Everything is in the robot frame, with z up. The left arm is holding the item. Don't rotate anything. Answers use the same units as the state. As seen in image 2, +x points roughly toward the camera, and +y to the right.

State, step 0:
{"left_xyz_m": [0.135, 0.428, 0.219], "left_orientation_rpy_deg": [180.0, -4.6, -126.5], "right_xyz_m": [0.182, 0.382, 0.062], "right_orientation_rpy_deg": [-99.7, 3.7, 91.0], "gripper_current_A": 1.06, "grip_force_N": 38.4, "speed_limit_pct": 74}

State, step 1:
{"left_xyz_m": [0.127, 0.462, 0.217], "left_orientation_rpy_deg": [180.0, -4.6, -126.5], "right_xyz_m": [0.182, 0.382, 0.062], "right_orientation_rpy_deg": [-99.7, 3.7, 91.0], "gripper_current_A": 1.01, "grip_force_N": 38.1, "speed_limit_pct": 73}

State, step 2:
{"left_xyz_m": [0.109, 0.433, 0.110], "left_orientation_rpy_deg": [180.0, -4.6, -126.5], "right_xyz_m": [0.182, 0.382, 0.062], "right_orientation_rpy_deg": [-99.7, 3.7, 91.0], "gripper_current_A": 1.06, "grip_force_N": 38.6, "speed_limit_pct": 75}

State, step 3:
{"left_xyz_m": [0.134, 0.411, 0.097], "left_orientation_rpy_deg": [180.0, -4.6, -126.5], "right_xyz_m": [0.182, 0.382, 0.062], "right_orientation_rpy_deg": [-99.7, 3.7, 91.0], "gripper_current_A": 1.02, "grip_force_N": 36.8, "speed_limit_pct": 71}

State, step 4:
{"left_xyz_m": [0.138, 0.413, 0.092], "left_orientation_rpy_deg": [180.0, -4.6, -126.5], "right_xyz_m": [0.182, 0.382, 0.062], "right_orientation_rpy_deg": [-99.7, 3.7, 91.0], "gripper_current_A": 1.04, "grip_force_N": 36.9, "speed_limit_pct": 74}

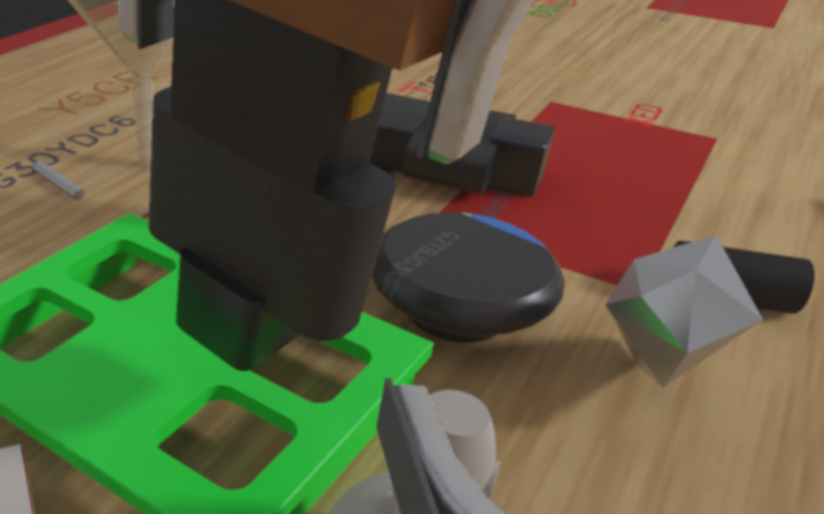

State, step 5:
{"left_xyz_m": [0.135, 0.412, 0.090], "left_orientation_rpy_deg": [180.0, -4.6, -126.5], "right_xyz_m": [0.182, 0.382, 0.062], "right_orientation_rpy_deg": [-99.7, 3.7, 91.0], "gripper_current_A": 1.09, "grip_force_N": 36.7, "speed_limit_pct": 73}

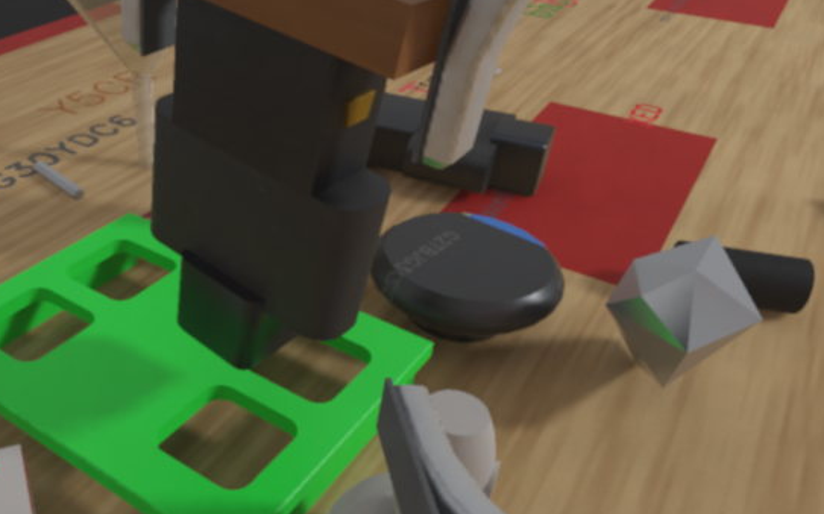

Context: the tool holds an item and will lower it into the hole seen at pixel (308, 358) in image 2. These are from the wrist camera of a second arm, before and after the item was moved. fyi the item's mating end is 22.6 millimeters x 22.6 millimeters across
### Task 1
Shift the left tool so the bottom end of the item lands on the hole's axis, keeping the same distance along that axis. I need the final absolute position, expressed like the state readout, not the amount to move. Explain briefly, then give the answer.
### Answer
Now at [0.135, 0.412, 0.090]
Move by [-0.010, 0.017, 0.000]
x: 0.135 - 0.010 = 0.125
y: 0.412 + 0.017 = 0.429
z: 0.090 + 0.000 = 0.090
Final answer: [0.125, 0.429, 0.090]
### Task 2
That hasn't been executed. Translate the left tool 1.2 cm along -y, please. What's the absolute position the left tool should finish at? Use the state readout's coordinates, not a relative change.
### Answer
[0.135, 0.400, 0.090]
